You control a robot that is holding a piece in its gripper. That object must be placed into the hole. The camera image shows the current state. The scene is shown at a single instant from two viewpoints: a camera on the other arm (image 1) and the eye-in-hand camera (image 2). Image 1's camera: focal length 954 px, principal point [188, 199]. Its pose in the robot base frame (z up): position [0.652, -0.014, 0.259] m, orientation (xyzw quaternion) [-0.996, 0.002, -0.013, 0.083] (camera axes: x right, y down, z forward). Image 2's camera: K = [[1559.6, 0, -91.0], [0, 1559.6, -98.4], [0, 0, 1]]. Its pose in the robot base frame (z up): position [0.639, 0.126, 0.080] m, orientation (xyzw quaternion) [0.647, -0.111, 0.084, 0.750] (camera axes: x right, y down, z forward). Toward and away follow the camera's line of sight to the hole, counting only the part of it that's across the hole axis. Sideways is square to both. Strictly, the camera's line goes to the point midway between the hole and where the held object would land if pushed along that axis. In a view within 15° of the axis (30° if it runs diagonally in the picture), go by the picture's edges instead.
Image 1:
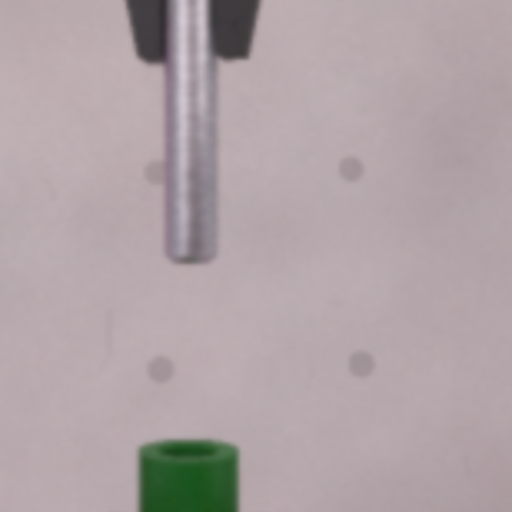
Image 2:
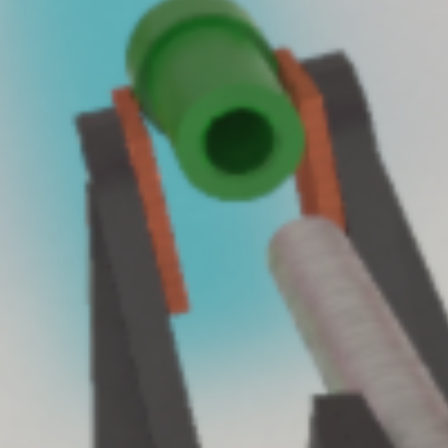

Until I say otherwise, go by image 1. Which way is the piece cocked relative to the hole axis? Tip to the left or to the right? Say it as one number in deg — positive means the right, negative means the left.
0
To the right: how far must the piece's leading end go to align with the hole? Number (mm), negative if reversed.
-0.4
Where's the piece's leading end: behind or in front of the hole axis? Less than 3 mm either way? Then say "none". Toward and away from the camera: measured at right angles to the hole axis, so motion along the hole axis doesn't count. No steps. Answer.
none
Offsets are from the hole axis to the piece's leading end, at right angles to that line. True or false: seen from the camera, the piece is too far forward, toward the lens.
False
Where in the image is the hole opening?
[188, 449]
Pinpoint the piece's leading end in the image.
[191, 264]
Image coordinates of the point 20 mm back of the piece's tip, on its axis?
[190, 111]
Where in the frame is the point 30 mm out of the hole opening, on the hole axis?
[188, 216]
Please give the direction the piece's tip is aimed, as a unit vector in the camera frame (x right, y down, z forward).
[0.00, 1.00, -0.03]
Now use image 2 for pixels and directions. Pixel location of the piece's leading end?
[303, 247]
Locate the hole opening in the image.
[240, 143]
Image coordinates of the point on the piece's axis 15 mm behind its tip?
[355, 343]
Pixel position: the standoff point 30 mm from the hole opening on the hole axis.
[321, 298]
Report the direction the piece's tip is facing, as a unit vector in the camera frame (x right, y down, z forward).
[-0.02, -0.27, 0.96]
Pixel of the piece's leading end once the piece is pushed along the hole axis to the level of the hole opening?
[241, 131]
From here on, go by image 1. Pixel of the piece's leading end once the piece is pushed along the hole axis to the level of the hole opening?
[191, 447]
